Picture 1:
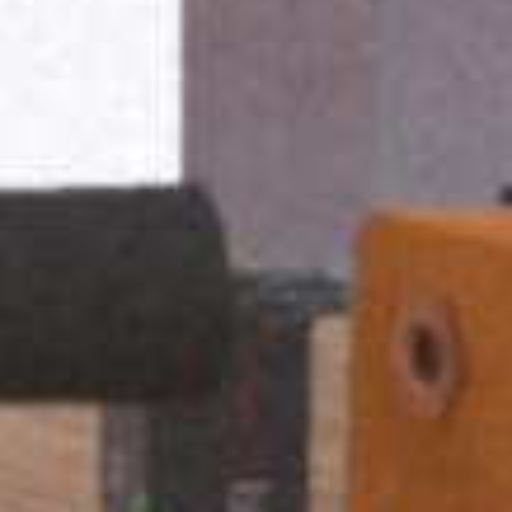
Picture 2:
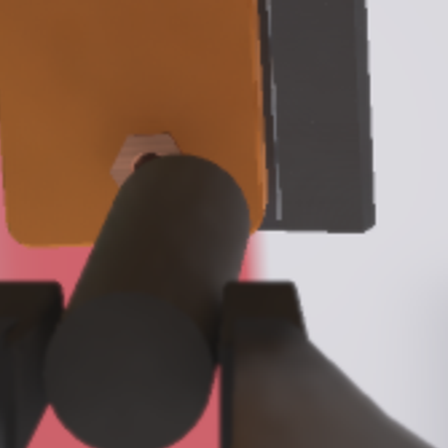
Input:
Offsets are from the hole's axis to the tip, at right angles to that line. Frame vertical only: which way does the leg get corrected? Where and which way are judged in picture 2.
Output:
Toward the top
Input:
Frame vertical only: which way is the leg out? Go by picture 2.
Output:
Toward the bottom
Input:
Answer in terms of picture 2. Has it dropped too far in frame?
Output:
Yes
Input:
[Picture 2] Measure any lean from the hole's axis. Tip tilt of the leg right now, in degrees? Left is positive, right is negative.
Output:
+3.1°
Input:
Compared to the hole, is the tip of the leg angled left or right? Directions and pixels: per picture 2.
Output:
Left.
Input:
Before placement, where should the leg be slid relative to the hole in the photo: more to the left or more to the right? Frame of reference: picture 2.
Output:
It should be slid more to the left.
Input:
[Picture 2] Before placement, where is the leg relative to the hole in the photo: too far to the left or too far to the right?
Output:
It's too far to the right.
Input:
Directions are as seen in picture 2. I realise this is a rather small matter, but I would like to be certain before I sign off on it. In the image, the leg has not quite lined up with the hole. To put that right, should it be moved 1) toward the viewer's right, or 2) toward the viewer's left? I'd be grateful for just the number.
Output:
2
